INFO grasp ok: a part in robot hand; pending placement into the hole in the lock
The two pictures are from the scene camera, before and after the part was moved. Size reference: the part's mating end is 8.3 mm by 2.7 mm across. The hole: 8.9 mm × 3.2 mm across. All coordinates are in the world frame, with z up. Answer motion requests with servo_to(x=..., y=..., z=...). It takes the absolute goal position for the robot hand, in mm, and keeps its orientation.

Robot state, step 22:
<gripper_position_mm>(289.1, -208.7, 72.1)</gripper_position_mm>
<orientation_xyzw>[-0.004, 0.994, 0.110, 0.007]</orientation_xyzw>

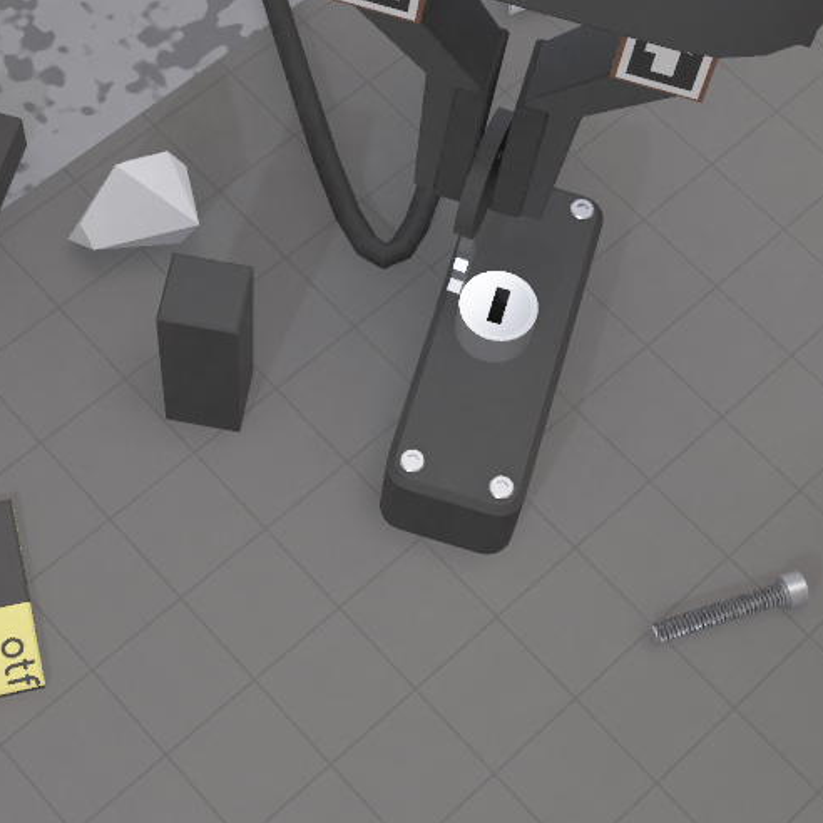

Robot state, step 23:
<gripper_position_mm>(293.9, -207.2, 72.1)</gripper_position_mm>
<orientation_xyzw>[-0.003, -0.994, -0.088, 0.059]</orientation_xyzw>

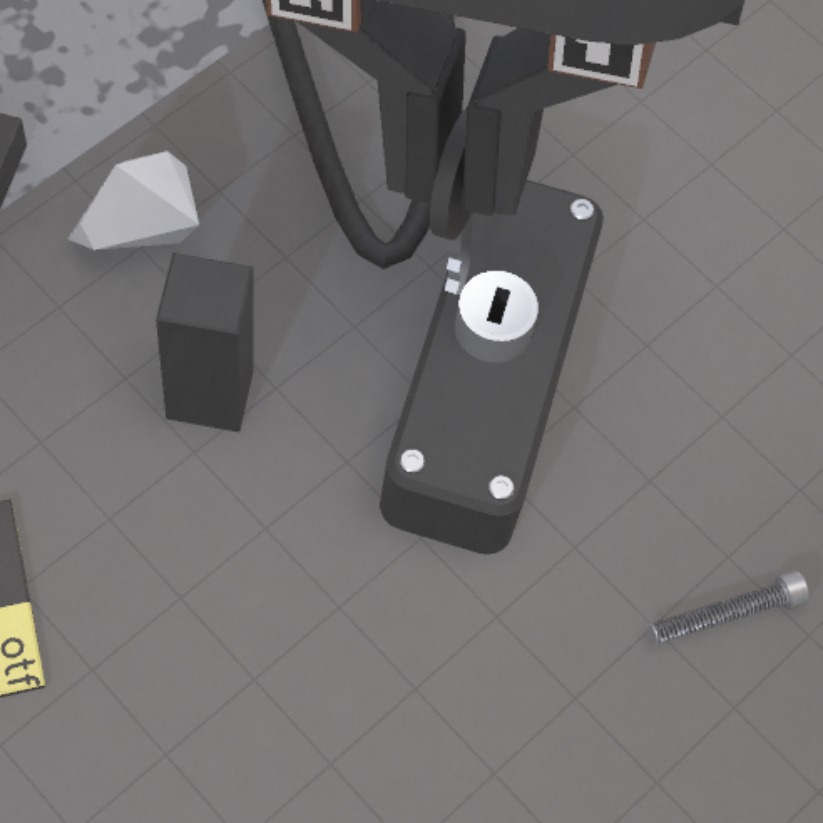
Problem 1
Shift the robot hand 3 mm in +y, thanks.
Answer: servo_to(x=293.9, y=-204.2, z=72.1)

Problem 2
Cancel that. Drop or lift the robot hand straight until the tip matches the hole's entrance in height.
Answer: servo_to(x=293.9, y=-207.2, z=71.6)
